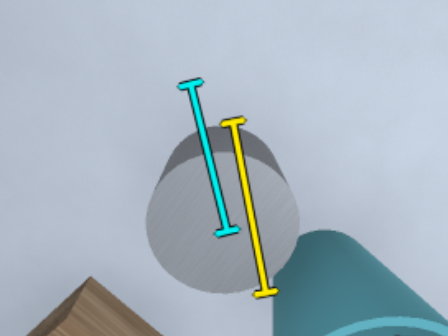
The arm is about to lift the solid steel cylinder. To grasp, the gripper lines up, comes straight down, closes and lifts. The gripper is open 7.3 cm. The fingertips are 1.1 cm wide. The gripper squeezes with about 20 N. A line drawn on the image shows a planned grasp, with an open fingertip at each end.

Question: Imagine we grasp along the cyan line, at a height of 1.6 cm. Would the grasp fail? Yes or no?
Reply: Yes
